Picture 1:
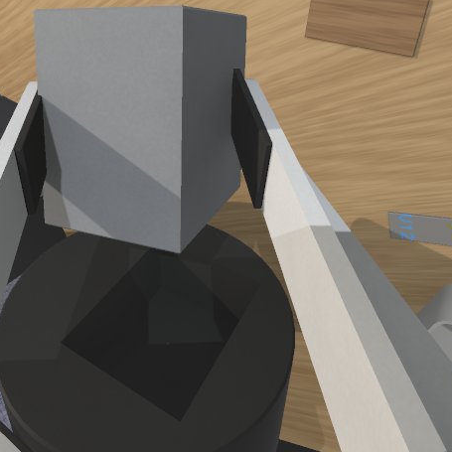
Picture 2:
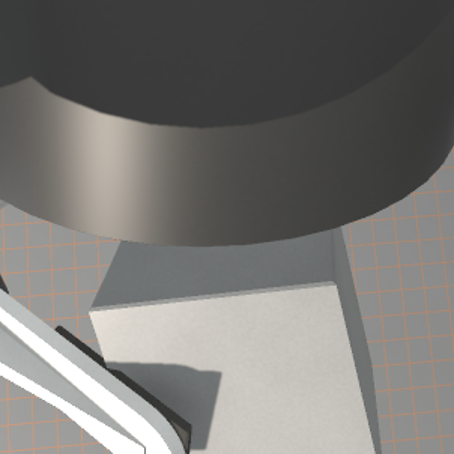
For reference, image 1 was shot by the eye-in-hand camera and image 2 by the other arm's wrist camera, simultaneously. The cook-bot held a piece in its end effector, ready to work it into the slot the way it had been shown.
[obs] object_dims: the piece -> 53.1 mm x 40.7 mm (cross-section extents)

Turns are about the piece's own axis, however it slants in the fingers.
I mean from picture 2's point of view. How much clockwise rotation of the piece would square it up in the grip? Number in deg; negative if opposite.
28

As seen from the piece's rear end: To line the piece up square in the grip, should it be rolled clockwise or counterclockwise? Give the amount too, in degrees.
Counterclockwise, 28°
